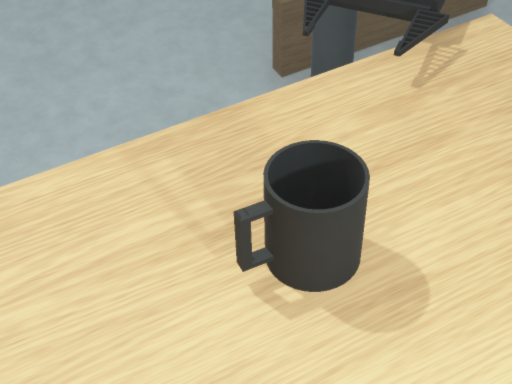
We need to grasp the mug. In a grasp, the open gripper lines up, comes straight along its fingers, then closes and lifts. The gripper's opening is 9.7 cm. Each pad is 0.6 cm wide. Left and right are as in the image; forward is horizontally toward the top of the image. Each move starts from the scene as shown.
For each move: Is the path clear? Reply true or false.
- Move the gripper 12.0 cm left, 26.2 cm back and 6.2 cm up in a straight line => false
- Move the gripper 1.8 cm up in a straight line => true
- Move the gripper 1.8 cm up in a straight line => true
